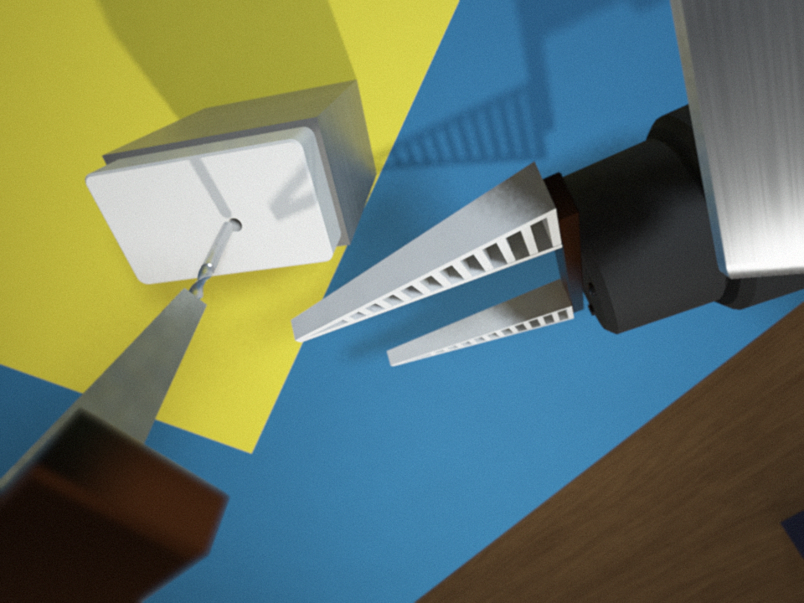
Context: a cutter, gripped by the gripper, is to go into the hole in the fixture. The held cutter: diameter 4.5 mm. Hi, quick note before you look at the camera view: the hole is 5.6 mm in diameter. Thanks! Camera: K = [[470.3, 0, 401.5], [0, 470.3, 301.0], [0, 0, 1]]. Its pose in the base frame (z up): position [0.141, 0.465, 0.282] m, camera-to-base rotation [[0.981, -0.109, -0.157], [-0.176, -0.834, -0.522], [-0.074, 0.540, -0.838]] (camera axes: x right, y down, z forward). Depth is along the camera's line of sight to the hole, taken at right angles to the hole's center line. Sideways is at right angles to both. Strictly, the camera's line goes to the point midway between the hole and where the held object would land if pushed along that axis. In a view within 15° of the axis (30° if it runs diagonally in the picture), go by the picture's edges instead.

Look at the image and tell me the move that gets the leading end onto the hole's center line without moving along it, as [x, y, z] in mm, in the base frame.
[0.6, -1.1, 0.0]
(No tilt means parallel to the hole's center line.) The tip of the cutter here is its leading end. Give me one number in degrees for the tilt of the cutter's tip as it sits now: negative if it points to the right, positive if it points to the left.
+8.9°
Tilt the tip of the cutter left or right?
Right
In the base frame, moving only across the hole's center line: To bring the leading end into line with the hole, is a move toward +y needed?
no
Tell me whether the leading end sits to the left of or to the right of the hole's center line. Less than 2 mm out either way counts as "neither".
neither
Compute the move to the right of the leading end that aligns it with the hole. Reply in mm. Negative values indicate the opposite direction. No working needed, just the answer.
+1.3
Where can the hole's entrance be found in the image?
[234, 224]
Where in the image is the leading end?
[228, 226]
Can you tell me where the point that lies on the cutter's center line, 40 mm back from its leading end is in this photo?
[198, 289]
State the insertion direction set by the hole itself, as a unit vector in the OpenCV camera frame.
[0.07, -0.54, 0.84]
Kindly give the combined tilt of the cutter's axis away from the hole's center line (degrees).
9.0 deg
